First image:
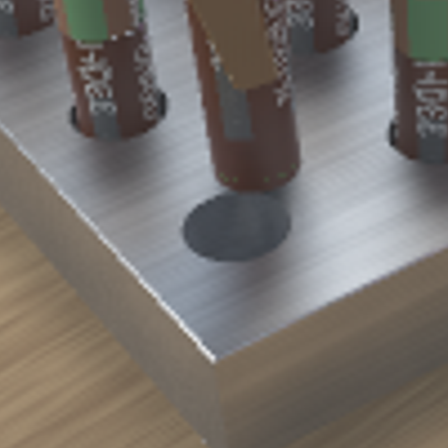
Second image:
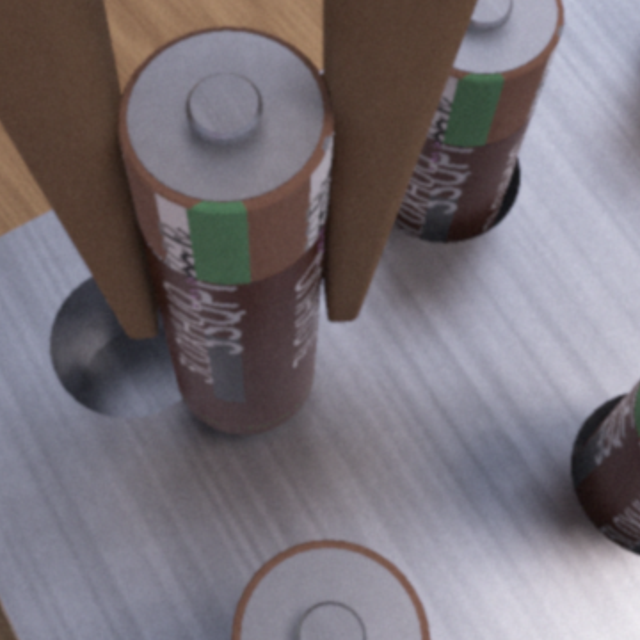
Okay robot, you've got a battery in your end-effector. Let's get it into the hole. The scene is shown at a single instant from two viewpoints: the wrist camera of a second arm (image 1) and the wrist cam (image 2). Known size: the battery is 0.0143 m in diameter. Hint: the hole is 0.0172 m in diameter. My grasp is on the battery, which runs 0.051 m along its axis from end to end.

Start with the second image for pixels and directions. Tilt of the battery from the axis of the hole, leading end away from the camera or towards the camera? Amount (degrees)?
Towards, 1 degree
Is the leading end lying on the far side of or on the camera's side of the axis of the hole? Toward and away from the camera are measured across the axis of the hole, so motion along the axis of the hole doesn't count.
Camera's side
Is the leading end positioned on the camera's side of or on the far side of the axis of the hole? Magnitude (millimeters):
Camera's side, 6.6 mm
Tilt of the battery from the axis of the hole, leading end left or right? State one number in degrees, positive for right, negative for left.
-1
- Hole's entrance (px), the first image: (236, 226)
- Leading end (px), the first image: (257, 167)
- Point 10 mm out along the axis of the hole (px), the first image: (229, 176)
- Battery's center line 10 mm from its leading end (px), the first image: (250, 117)
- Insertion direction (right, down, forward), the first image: [0.10, 0.69, 0.71]
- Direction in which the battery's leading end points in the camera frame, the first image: [0.12, 0.70, 0.71]
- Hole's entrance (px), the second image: (130, 339)
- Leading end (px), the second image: (244, 368)
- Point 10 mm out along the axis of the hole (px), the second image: (118, 305)
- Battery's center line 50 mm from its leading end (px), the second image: (224, 113)
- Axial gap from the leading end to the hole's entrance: 1.7 mm
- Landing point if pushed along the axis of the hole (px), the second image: (245, 373)
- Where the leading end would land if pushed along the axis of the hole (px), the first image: (258, 175)
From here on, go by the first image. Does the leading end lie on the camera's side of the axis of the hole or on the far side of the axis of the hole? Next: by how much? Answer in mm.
Far side, 12.0 mm
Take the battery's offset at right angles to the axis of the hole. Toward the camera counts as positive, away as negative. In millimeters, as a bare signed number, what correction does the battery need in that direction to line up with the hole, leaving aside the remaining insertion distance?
12.0
